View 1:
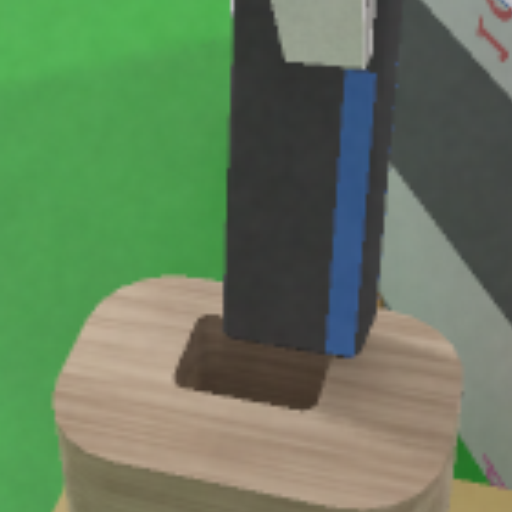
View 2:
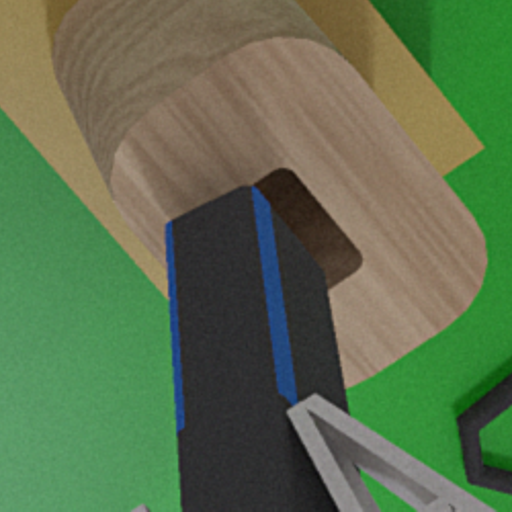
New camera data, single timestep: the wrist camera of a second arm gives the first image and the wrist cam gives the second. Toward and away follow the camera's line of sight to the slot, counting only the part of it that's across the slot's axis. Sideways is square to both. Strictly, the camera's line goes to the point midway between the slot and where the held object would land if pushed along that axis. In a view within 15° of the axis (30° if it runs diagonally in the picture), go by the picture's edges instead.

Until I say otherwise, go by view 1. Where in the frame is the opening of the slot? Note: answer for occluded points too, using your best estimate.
(254, 360)

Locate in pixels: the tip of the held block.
(299, 328)

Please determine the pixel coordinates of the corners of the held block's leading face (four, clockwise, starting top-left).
(251, 299), (368, 319), (351, 359), (228, 338)

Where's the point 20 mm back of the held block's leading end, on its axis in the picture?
(309, 163)

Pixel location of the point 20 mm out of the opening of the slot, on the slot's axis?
(252, 223)

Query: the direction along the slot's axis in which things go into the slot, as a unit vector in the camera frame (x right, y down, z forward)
[0.06, 0.77, 0.63]

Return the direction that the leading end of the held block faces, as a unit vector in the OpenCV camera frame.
[-0.01, 0.91, 0.42]

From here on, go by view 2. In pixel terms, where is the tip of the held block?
(243, 246)

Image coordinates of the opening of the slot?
(281, 244)

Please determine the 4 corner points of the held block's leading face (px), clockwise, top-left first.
(170, 222), (247, 185), (317, 271), (240, 306)

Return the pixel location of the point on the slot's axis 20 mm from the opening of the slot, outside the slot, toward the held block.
(342, 340)

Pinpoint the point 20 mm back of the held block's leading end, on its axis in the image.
(258, 371)

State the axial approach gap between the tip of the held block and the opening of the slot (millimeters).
3.1

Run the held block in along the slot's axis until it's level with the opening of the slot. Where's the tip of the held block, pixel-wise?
(236, 233)

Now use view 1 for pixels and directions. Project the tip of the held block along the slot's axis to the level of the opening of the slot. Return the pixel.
(299, 348)

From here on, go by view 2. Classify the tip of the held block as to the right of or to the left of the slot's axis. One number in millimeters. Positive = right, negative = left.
-3.7

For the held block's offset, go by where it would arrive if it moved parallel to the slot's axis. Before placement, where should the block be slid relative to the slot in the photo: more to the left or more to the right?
It should be slid more to the right.

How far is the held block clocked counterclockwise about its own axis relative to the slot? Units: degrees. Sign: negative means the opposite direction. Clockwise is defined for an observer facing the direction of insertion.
-1

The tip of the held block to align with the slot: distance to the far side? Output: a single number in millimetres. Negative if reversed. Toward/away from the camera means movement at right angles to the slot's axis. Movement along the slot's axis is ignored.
3.9

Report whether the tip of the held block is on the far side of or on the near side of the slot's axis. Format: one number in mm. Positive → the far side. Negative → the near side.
-3.9

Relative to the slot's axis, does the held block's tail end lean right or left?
Left

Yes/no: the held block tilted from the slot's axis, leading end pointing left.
No

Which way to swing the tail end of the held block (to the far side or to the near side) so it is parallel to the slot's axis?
Near side

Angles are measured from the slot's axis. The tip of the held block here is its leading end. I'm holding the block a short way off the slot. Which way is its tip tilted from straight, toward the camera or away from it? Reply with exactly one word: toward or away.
toward

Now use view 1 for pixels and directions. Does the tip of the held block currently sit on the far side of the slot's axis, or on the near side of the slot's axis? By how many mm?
2.0 mm to the far side
